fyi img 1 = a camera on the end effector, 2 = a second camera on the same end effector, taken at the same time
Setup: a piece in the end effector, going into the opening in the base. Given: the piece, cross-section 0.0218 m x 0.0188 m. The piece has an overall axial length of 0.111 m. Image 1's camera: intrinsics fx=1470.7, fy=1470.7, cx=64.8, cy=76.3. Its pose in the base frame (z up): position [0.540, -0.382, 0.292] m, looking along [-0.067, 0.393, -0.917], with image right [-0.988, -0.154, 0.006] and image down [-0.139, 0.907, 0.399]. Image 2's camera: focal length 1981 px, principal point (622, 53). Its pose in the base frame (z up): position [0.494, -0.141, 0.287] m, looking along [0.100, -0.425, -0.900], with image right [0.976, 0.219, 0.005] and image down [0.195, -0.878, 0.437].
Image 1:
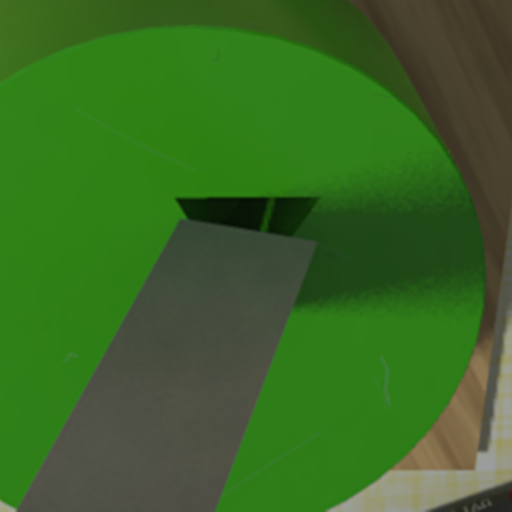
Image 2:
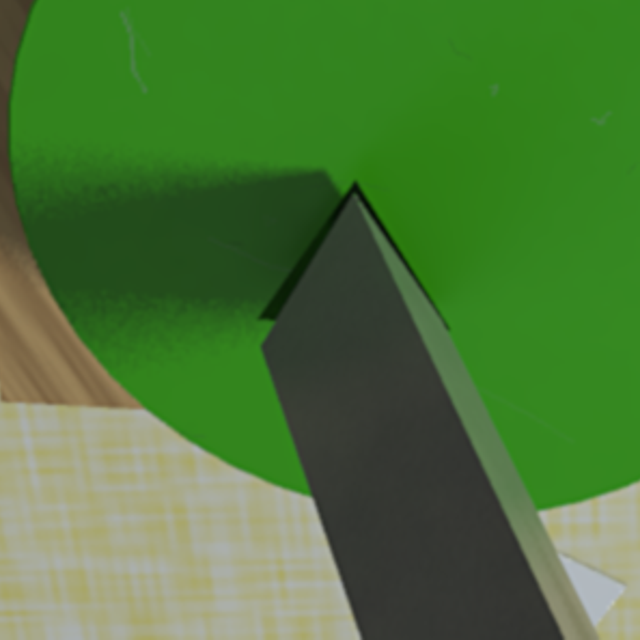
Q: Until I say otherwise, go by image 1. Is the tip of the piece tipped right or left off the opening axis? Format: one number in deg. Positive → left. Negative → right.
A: -19
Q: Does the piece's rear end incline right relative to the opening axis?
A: no
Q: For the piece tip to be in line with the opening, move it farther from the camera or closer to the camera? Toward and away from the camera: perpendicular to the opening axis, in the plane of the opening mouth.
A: closer
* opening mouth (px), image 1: (245, 234)
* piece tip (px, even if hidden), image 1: (247, 261)
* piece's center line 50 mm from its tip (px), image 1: (160, 453)
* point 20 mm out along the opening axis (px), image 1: (261, 301)
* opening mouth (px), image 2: (354, 277)
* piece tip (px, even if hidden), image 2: (350, 282)
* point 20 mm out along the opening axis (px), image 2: (333, 375)
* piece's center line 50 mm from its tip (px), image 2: (469, 554)
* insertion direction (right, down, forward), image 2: [0.00, -0.44, 0.90]
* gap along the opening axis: 4.6 mm
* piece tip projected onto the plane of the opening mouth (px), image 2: (355, 261)
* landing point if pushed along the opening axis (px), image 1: (244, 246)
